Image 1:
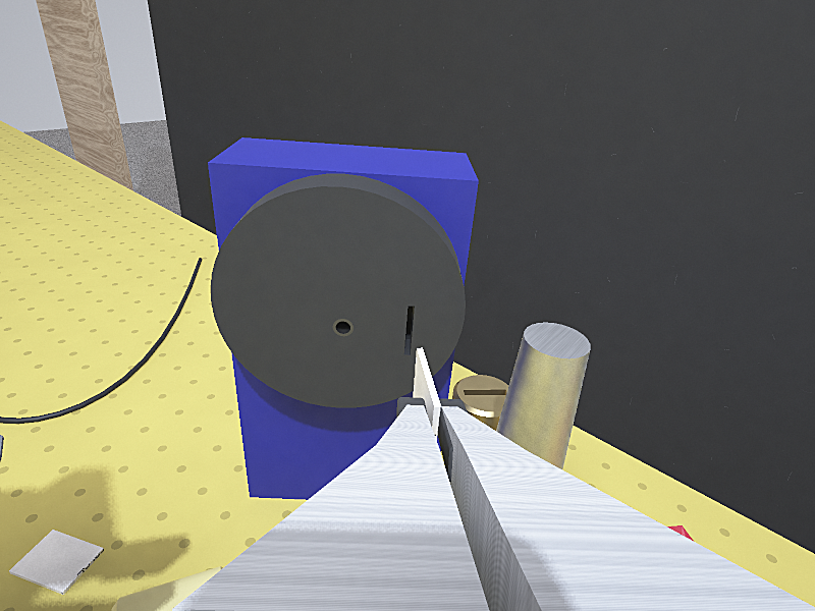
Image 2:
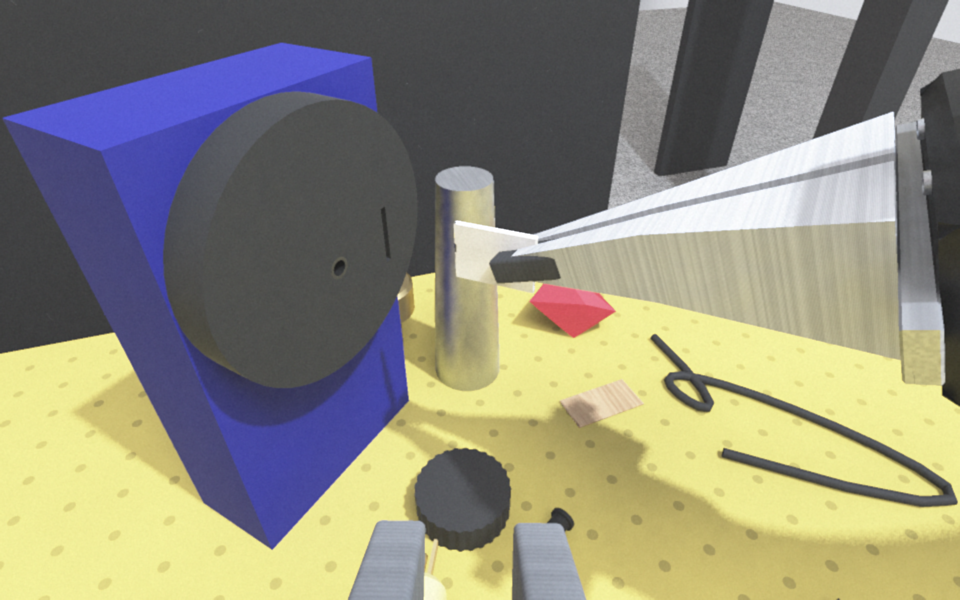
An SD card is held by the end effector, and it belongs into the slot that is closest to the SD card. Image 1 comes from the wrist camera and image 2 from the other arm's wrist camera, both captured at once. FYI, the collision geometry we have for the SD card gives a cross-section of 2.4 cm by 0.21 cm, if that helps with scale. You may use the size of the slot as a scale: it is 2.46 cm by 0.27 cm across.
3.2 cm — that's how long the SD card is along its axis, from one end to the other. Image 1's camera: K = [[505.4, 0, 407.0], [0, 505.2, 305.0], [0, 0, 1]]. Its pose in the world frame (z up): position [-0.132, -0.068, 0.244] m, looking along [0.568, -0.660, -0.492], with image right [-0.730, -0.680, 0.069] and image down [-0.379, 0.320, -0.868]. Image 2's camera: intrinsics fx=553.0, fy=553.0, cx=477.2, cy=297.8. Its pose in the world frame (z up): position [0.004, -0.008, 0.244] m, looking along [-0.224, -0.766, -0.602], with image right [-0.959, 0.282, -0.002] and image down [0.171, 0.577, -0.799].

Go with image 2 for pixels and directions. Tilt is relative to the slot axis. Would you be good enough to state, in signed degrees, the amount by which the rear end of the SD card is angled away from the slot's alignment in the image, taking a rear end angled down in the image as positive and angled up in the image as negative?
-6°

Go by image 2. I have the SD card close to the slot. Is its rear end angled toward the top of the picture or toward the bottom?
Top

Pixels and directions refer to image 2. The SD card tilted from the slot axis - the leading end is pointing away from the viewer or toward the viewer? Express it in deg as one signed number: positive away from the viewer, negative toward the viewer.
-6

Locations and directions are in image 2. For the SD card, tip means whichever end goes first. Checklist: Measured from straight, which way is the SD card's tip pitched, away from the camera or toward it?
The tip is pitched 6° toward the camera.

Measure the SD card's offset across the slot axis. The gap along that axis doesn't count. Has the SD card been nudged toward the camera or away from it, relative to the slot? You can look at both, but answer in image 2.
Away from it
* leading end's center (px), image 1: (417, 374)
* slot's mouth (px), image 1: (409, 331)
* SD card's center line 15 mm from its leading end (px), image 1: (424, 401)
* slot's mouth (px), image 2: (386, 234)
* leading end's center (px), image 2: (455, 249)
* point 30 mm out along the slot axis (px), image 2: (448, 255)
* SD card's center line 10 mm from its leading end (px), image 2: (479, 254)
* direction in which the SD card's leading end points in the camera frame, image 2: [-0.93, -0.22, 0.31]
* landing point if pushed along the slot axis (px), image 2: (389, 228)
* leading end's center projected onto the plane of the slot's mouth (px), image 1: (415, 328)
